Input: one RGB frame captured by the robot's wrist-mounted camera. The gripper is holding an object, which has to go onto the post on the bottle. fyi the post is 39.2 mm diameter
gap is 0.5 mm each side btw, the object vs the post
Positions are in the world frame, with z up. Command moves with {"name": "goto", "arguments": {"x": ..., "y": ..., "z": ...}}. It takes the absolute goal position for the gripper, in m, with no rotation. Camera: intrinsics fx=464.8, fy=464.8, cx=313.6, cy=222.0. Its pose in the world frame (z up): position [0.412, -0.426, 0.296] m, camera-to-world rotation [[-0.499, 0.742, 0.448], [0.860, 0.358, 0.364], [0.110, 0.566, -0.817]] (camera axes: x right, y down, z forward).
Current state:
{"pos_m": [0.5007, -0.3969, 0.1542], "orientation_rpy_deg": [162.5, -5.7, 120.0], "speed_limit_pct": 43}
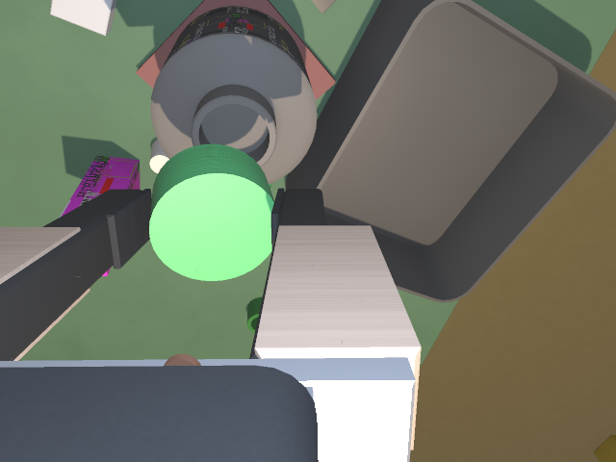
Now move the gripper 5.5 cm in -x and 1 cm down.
{"name": "goto", "arguments": {"x": 0.4457, "y": -0.3969, "z": 0.1442}}
